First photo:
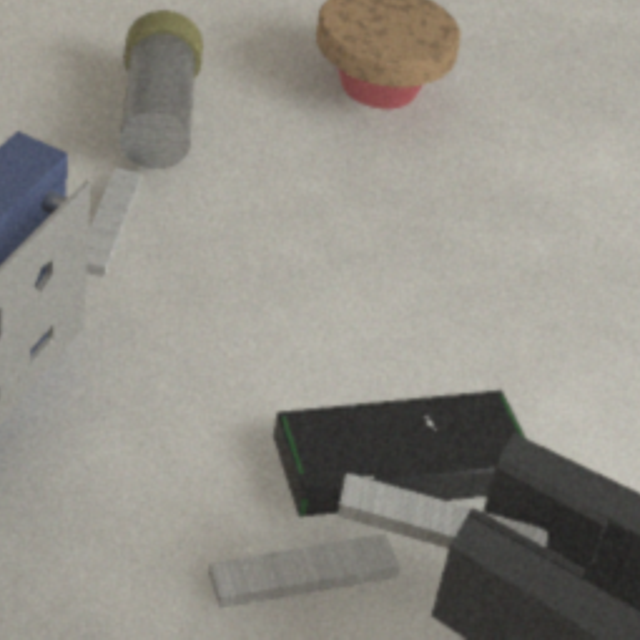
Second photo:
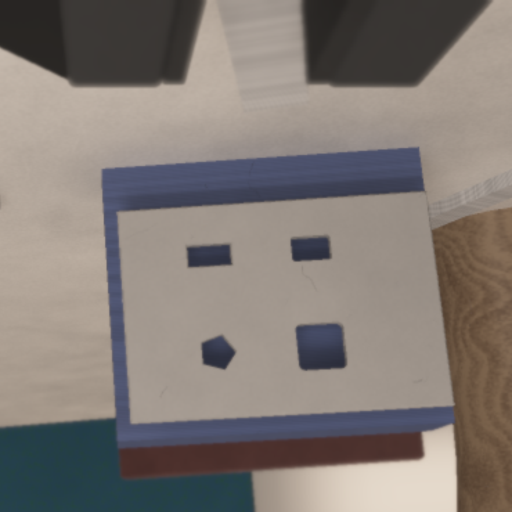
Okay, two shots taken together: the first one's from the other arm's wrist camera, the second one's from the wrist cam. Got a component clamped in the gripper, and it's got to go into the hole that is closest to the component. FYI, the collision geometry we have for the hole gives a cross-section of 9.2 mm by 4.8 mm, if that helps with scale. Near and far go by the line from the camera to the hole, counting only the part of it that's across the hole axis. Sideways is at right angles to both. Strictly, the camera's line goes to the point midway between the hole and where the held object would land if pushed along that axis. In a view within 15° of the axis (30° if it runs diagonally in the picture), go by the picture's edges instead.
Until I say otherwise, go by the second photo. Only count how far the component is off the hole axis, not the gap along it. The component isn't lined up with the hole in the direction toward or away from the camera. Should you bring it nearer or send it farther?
Farther
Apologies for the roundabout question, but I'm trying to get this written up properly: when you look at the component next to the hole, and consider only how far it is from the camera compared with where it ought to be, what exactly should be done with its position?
Move it farther from the camera
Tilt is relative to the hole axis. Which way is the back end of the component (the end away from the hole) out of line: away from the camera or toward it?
Toward it
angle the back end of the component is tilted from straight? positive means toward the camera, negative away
+6°
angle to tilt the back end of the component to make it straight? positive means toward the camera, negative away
-6°
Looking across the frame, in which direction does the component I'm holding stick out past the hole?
To the right.
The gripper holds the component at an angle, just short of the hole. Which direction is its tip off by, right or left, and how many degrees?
Right, 13 degrees
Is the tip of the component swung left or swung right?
It's swung right.
